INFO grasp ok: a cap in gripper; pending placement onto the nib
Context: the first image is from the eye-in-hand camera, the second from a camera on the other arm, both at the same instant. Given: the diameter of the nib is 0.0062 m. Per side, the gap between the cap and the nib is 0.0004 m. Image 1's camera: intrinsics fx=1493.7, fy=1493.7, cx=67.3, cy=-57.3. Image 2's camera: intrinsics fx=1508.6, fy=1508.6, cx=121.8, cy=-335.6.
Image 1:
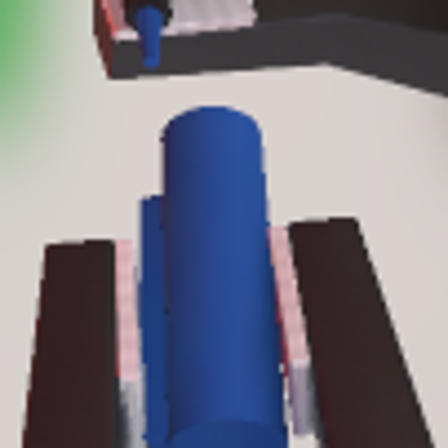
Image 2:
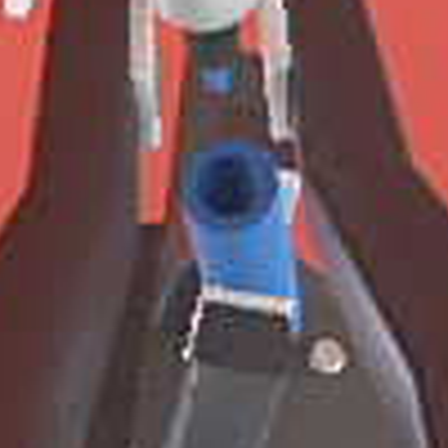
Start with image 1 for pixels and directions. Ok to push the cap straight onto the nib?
No. Swing the cap's rear end 2° to the right, pivoting on its leading end. Move the cap 5.7 mm to the left and 1.0 mm toward the viewer. Then slide it straight on.
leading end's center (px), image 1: [210, 136]
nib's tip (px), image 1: [151, 62]
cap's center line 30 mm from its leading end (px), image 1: [225, 390]
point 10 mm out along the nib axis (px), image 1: [157, 130]
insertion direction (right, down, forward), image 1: [-0.02, -0.67, 0.74]
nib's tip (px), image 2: [217, 84]
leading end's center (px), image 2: [229, 184]
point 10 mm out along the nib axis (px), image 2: [224, 132]
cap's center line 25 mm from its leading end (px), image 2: [249, 277]
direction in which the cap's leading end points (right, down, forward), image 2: [-0.15, -0.69, -0.71]
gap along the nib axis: 10.6 mm
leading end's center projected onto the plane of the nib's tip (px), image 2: [222, 134]
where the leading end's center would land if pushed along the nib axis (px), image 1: [202, 64]
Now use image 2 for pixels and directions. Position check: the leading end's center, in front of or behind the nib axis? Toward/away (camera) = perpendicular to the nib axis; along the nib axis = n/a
in front
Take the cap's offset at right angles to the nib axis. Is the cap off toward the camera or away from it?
toward
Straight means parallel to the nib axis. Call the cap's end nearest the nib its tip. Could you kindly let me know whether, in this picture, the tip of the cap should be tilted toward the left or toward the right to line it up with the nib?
The tip should be tilted toward the right.
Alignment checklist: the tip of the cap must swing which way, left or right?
right
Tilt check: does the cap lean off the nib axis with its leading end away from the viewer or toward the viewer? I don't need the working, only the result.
toward
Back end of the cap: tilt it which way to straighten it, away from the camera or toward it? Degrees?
Toward the camera, 2°
